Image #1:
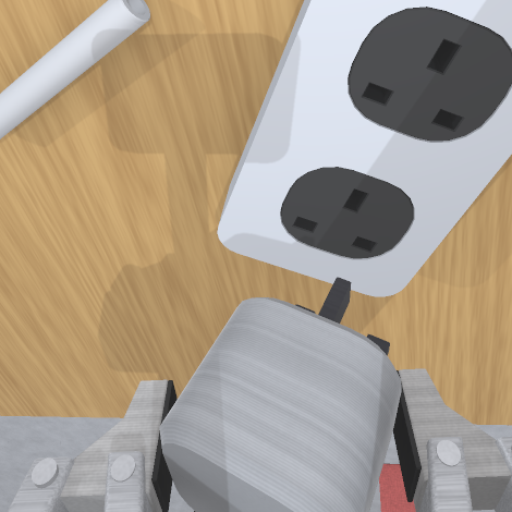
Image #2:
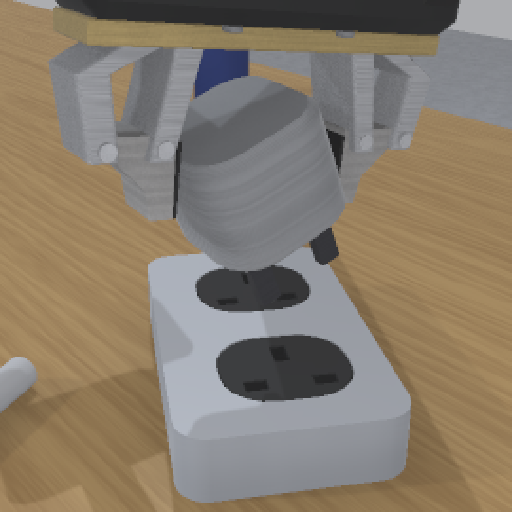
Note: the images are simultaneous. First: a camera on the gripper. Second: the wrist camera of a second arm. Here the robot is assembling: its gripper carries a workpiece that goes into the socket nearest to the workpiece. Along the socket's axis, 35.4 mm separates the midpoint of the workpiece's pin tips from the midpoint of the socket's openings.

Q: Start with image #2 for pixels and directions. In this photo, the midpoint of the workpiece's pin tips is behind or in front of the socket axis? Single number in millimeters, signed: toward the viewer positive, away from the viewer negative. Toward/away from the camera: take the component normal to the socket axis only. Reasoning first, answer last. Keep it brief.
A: Image #2: tip at x=281, y=266, socket at x=284, y=365
Image #1: tip at x=342, y=305, socket at x=346, y=216
Let g be the gap along the axis, d the offset away from image #2's camera, and s the offset to the right in image #2
s ≈ -1.6 mm
In image #2 it looks 29.7 mm out along the axis: 0.84 g + 0.54 d = 29.7
In image #1 it looks 23.9 mm out along the axis: 0.69 g - 0.57 d + 0.44 s = 23.9
Solving: g = 35.5 mm, d = -0.2 mm
Answer: 0.2

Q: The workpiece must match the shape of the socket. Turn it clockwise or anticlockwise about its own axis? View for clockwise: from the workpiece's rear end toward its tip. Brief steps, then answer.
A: Across its tip, its midline runs from x=243, y=291 to x=317, y=241
Matched to the socket, that would run from x=237, y=282 to x=324, y=249
So it's rolled about 21° anticlockwise
Answer: clockwise

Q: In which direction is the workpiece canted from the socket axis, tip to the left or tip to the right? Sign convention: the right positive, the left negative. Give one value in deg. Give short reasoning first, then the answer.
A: Tip at x=281, y=266
50 mm back along its center line: x=230, y=126
If it were straight, that would be at x=283, y=104
The difference has a component of 52.0 px to the left
At about 3.67 px/mm, that's 52.0 / 3.67 = 14.2 mm
Its rear end leans asin(14.2 / 50) = 16° that way, so its tip points to the right
Answer: 16

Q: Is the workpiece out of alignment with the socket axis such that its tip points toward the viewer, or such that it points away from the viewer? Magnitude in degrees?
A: away, 14°
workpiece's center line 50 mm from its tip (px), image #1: x=253, y=503
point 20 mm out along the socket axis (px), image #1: x=347, y=263
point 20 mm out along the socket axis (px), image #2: x=285, y=310
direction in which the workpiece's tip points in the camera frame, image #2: [0.29, 0.76, 0.58]
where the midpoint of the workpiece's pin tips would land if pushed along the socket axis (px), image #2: x=279, y=365
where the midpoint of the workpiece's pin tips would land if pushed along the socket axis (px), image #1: x=341, y=214

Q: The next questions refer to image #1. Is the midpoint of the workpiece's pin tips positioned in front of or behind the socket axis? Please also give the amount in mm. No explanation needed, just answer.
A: in front, 0.9 mm
